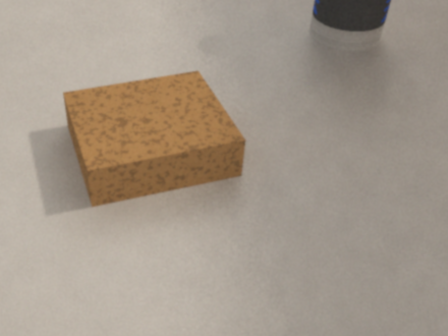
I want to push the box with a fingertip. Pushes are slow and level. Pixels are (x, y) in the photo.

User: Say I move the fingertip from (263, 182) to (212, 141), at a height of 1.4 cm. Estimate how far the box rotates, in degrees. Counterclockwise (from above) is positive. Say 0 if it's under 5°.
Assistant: 19
